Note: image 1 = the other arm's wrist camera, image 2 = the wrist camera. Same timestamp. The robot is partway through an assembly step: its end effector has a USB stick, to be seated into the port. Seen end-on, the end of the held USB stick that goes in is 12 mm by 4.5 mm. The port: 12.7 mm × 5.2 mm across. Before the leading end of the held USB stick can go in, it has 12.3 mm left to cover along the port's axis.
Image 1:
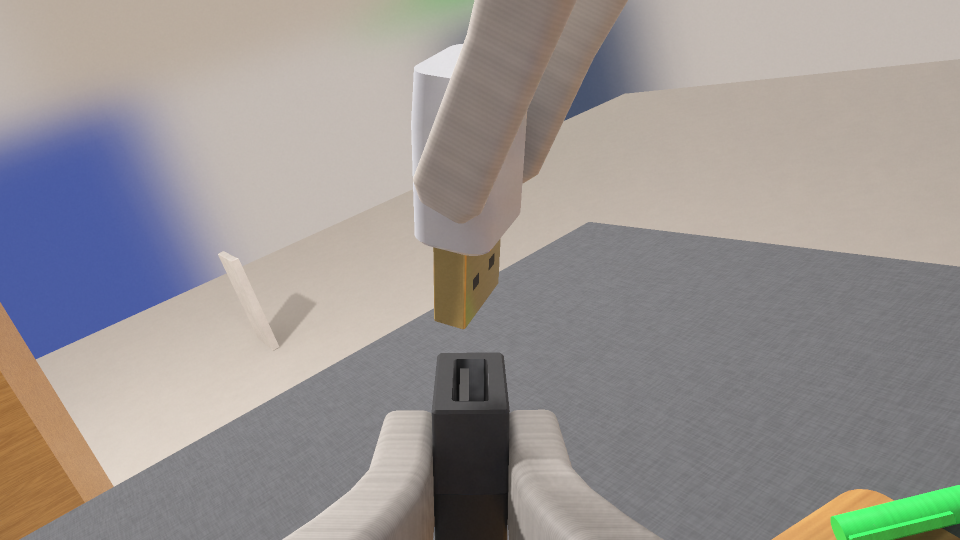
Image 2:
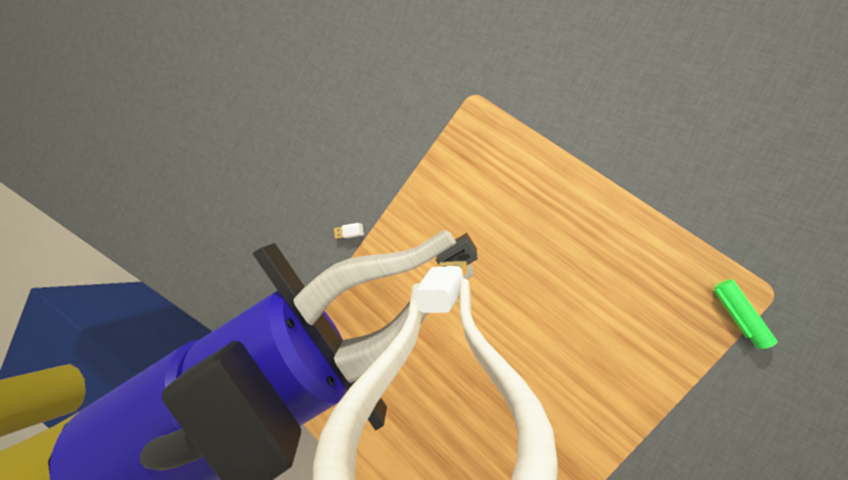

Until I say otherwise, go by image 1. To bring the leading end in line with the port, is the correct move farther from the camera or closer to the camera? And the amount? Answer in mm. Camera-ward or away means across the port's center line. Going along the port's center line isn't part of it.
0.8 mm farther
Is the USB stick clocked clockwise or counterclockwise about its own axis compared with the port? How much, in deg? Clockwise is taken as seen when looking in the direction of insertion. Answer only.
24° clockwise
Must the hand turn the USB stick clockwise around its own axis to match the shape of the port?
No
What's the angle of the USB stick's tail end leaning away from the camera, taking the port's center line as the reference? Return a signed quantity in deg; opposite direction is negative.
-14
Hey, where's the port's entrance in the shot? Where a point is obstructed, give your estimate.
(470, 378)
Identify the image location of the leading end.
(467, 302)
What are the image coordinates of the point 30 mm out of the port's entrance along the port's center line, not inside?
(469, 172)
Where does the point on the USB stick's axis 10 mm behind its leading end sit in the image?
(468, 239)
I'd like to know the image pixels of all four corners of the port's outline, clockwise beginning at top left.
(453, 359), (487, 359), (489, 401), (451, 401)
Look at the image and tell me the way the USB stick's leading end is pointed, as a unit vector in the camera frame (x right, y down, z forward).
[-0.03, 0.83, 0.55]
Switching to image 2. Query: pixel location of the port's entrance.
(456, 259)
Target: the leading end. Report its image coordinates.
(453, 266)
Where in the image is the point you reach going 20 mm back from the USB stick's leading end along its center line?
(441, 285)
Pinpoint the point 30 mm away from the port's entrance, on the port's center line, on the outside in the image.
(454, 277)
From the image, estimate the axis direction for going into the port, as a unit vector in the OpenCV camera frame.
[0.11, -0.19, 0.98]
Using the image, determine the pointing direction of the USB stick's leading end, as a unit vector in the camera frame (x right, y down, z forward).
[0.31, -0.33, 0.89]
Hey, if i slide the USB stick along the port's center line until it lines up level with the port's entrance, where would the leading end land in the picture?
(454, 259)
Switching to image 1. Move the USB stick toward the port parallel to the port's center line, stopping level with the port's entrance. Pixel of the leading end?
(468, 381)
